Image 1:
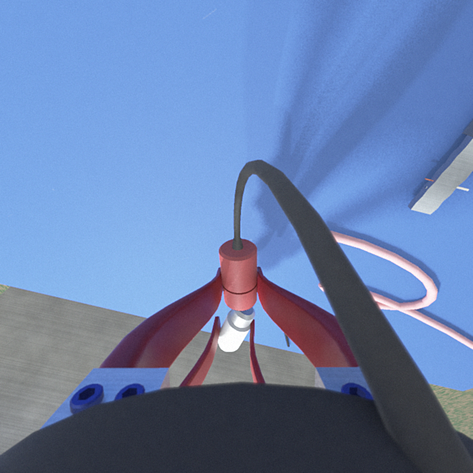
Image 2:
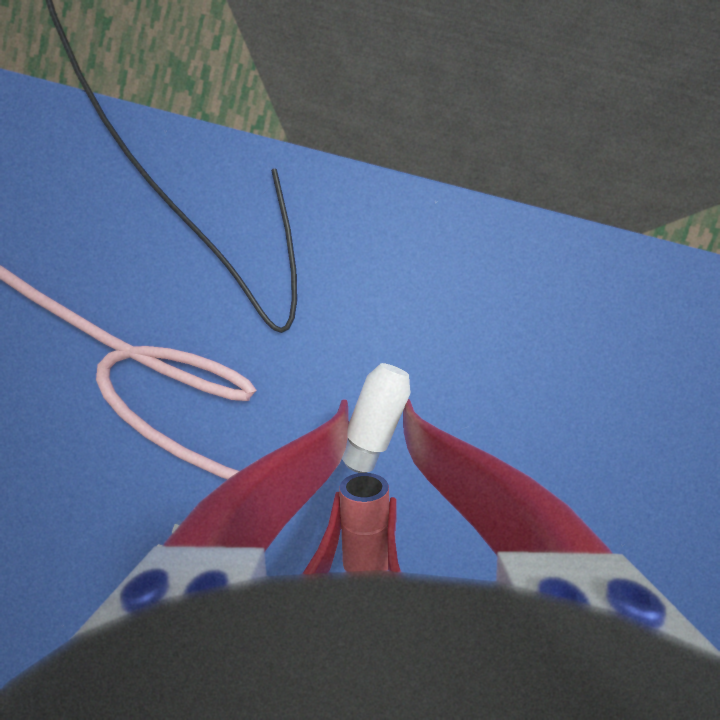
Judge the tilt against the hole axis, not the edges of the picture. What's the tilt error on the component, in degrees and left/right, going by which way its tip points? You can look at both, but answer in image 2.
22° left
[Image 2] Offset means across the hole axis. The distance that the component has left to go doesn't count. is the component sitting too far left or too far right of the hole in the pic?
too far left
